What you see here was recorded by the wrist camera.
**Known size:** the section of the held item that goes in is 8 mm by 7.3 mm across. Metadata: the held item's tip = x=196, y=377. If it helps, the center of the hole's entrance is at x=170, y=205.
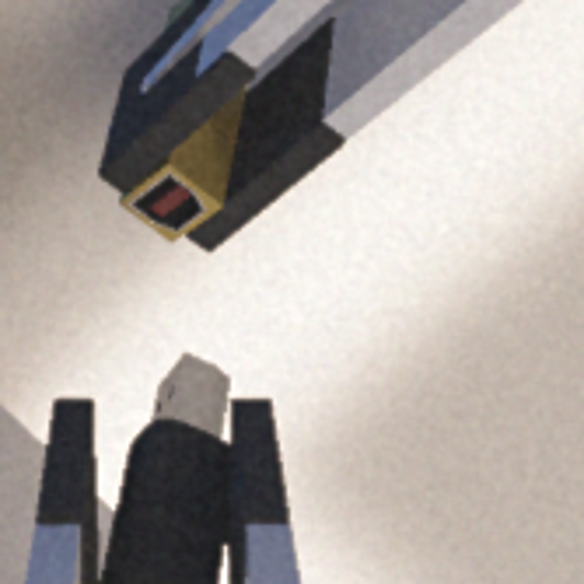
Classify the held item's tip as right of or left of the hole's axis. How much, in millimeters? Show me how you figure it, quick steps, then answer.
Tip at x=196, y=377, hole at x=170, y=205
Gap along the axis ≈ 29.2 mm
Pushed straight in, it lands at x=227, y=223
Its miss has a component of 59.4 px right
Scale that way ≈ 7.17 px/mm
Offset = 59.4 / 7.17 = 8.3 mm
Final answer: right, 8.3 mm
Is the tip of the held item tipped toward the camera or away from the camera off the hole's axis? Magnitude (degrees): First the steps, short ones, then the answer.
If it were straight, the held item would be seen about 49° from end-on
It's seen about 49° from end-on
Its rear end leans 49 - 49 = 0°
Final answer: 0°
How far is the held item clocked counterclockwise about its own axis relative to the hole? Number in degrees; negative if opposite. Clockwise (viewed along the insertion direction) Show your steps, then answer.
Across its tip, its midline runs from x=171, y=366 to x=222, y=388
Matched to the hole, that would run from x=175, y=362 to x=217, y=392
So it's rolled about 15° counterclockwise
Final answer: 15
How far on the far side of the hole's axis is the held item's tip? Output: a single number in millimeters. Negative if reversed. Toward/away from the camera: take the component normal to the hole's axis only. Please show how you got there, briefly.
Tip at x=196, y=377, hole at x=170, y=205
Gap along the axis ≈ 29.2 mm
Pushed straight in, it lands at x=227, y=223
Its miss has a component of 5.8 px away from the camera
Scale that way ≈ 5.27 px/mm
Offset = 5.8 / 5.27 = 1.1 mm
Final answer: 1.1
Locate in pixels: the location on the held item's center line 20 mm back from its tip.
x=174, y=502
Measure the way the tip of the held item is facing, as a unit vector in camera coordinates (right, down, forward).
[0.16, -0.75, 0.64]
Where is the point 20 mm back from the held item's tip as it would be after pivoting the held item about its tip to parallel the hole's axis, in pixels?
x=172, y=502
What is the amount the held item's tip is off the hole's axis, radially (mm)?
8.4 mm
